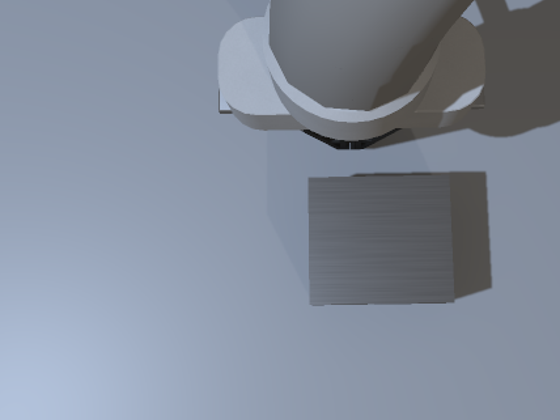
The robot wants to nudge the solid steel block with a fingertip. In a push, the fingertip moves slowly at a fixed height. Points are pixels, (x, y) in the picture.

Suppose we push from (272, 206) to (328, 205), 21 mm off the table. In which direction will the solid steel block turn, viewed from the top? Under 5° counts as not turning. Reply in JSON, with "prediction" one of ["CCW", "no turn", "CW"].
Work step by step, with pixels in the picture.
In the picture, it goes mostly right.
The center of mass is at (378, 243).
The push's line passes above the center of mass.
Pushing right, above the center of mass, turns it clockwise.
Answer: {"prediction": "CW"}
